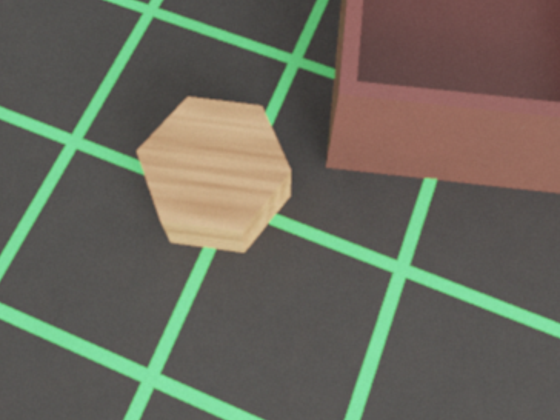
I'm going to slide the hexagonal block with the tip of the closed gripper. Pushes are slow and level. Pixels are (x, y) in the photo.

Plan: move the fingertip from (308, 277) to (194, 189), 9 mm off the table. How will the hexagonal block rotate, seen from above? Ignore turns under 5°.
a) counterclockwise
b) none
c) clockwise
c
